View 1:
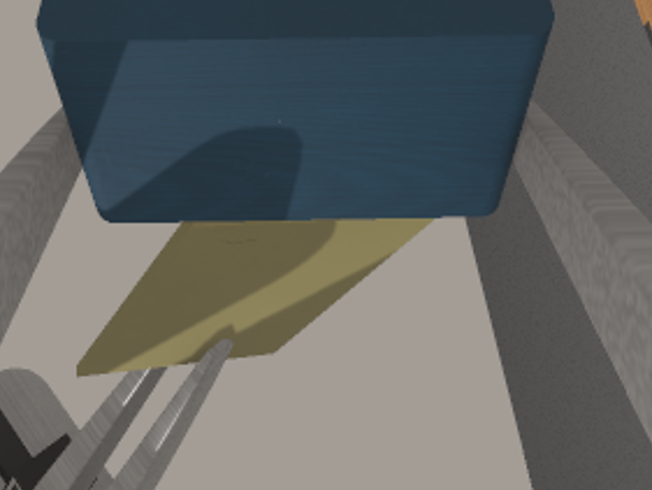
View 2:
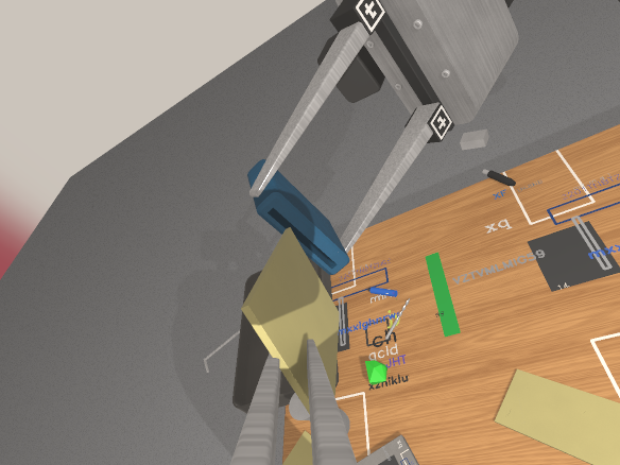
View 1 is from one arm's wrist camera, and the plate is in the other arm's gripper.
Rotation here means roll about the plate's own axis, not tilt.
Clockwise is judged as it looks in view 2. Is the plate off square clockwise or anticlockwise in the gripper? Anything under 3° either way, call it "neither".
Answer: Anticlockwise
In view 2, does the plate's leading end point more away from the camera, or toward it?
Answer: Away
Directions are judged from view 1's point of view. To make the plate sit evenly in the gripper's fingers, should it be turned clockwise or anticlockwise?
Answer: Anticlockwise
